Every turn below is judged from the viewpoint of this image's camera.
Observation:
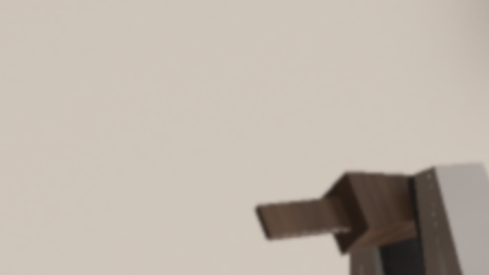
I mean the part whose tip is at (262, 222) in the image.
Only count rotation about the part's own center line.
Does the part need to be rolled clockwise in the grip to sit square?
Yes
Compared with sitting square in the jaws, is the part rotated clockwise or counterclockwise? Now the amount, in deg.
17° counterclockwise
